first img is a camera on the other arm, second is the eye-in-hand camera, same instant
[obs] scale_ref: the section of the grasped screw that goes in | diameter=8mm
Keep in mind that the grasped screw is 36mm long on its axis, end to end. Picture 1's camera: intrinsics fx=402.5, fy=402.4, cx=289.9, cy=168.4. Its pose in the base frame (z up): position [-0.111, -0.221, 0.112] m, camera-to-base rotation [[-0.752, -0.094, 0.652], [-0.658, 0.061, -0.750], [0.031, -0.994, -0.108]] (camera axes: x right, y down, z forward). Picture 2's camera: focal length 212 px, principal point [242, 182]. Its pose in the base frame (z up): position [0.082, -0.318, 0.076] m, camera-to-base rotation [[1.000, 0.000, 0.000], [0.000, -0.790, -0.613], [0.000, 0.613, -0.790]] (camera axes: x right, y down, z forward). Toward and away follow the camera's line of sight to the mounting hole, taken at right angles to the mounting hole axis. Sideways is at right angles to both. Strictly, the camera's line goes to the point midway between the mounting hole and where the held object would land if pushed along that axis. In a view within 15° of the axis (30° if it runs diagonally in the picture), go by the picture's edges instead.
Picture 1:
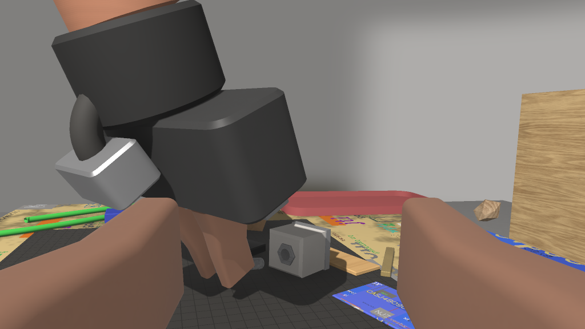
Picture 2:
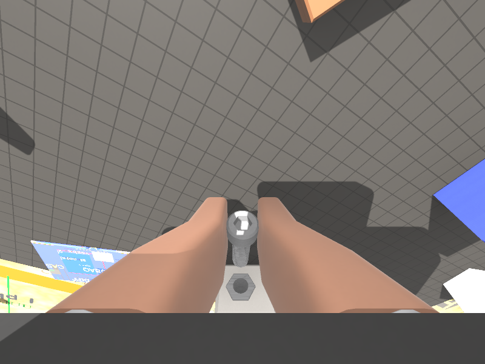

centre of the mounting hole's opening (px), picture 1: [285, 254]
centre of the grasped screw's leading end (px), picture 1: [260, 263]
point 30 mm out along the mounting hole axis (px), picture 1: [256, 264]
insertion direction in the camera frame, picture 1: [0.66, -0.06, 0.75]
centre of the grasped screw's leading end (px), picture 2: [240, 259]
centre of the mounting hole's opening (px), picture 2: [240, 285]
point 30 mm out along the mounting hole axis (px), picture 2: [240, 255]
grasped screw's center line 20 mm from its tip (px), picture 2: [241, 242]
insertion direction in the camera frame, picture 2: [0.00, 0.79, 0.61]
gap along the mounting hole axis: 26 mm
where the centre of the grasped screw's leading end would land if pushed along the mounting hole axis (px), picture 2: [240, 285]
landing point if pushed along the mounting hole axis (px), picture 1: [285, 255]

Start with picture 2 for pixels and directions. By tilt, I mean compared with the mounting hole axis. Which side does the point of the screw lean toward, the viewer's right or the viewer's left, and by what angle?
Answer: The viewer's left, 2°

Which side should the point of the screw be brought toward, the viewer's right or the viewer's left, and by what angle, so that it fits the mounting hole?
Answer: The viewer's right, 2°

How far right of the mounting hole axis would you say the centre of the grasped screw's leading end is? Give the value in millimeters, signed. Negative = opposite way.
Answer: 0

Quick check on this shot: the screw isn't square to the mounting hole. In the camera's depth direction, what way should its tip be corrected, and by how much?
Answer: Toward the camera, 11°

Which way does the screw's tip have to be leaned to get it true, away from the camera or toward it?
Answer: Toward
